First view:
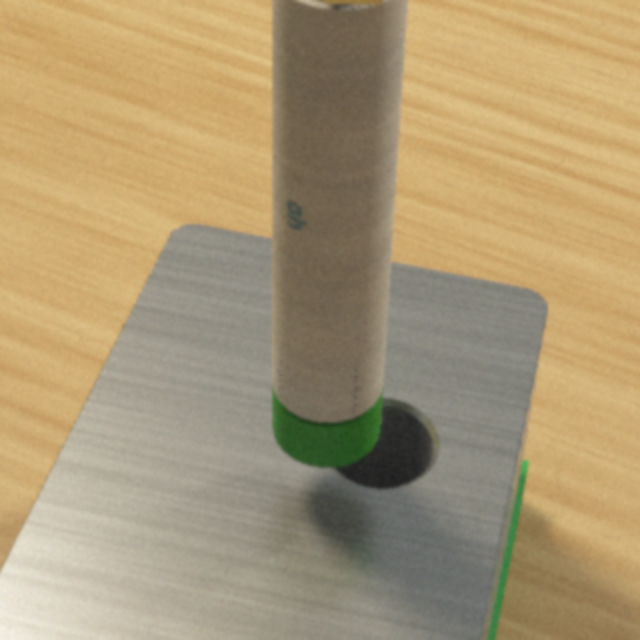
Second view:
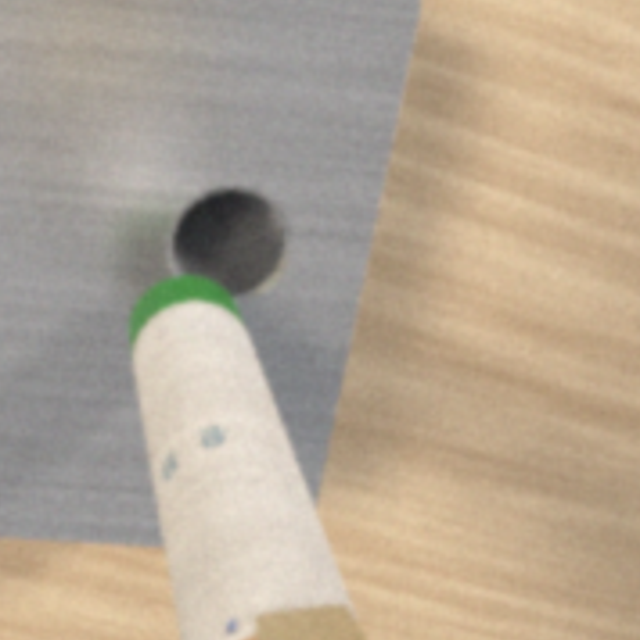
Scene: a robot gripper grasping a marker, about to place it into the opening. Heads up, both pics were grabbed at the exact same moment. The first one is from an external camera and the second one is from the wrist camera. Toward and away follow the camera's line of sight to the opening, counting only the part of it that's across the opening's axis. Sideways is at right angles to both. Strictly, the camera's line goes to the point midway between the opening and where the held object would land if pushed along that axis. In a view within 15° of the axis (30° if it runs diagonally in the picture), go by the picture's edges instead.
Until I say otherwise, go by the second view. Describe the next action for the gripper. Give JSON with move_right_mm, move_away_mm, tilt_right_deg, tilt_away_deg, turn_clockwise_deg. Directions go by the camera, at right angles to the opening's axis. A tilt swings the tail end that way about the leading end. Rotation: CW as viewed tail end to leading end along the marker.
{"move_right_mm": 10.4, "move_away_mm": -4.8, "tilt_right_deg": 1, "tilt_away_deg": 0, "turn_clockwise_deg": 0}
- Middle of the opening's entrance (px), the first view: (380,442)
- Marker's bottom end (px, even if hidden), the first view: (326,429)
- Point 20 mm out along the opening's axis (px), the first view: (387,356)
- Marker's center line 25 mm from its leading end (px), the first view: (330,314)
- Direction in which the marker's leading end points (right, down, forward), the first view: [-0.05, 0.77, 0.64]
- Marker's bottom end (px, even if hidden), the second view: (183,325)
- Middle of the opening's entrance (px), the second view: (229,246)
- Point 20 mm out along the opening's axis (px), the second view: (250,294)
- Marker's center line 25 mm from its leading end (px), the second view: (204,401)
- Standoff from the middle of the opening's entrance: 11 mm
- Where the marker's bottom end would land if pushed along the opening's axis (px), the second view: (175,298)
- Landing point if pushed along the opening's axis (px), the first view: (324,476)
